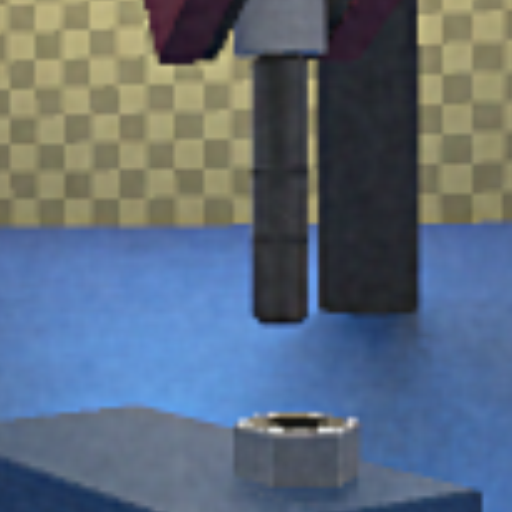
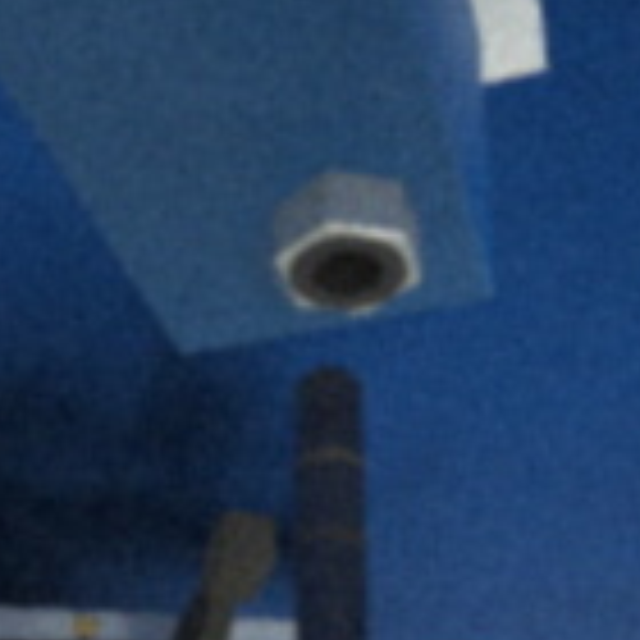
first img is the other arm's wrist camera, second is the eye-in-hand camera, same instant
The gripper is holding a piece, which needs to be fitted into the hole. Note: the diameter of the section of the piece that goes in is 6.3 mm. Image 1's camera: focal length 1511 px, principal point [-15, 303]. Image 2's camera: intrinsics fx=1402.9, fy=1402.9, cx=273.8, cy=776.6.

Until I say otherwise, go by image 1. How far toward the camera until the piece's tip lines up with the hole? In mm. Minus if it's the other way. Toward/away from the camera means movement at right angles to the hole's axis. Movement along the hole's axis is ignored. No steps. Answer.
-0.7
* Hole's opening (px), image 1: [296, 422]
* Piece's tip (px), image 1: [280, 324]
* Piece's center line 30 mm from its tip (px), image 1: [278, 53]
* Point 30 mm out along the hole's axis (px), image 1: [295, 156]
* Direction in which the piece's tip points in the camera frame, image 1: [0.02, 0.99, 0.10]
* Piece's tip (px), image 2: [328, 378]
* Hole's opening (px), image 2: [347, 273]
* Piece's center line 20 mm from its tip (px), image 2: [331, 578]
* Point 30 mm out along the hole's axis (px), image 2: [352, 565]
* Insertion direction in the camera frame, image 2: [0.00, -0.96, 0.28]
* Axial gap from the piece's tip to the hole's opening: 11.3 mm
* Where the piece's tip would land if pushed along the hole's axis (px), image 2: [327, 273]
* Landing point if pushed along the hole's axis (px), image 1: [280, 423]
